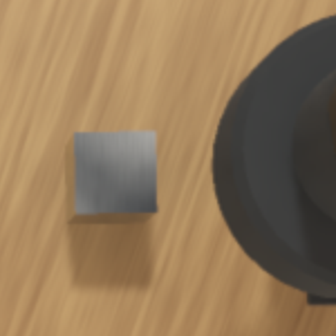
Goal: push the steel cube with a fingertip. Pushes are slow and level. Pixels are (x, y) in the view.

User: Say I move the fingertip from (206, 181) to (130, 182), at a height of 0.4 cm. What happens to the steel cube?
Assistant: It slides along with almost no turn.
